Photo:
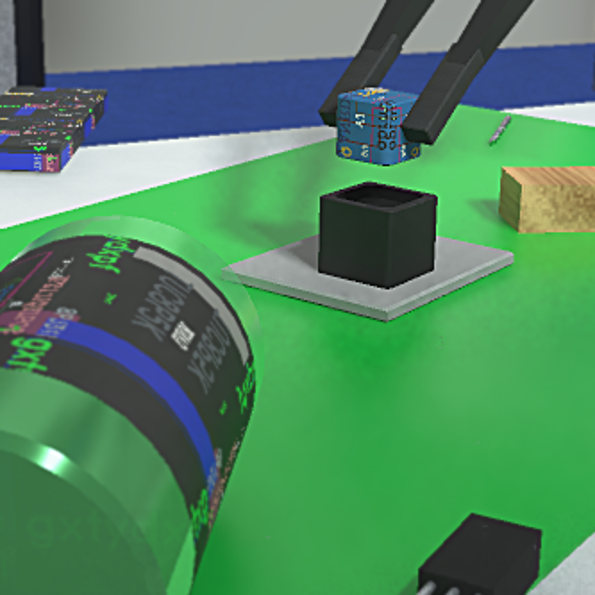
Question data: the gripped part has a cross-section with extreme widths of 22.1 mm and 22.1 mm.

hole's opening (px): (379, 195)
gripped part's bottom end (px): (378, 156)
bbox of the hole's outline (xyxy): [329, 183, 428, 209]
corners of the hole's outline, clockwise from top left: (329, 196), (370, 183), (428, 195), (389, 209)
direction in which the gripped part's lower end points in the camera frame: [-0.06, 0.95, 0.31]
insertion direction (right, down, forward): [-0.05, 0.95, 0.31]
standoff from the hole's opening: 13.7 mm
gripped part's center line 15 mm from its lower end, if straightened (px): (380, 111)
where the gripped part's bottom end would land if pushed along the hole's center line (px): (377, 196)
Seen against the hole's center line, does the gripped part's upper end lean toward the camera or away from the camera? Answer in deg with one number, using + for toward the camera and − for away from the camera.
0
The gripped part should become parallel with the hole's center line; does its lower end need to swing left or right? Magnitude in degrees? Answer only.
0°
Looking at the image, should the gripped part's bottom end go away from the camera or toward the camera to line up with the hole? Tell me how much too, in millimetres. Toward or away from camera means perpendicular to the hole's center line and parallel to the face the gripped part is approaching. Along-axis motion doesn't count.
Unclear from this view: probably between 3.0 mm toward and 7.0 mm away. I'd look again from closer, or from another side.
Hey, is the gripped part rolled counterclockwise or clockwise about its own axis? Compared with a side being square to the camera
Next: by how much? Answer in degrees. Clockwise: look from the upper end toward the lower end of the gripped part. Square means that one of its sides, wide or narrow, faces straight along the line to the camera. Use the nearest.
clockwise, 34°
